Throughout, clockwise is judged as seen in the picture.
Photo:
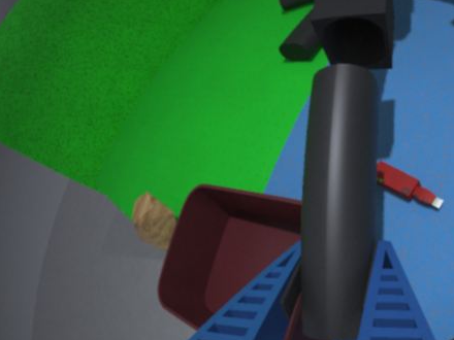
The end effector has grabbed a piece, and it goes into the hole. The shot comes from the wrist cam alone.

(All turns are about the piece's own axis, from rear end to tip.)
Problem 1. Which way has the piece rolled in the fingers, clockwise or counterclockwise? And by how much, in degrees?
0 degrees
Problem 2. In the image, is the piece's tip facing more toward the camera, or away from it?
Away
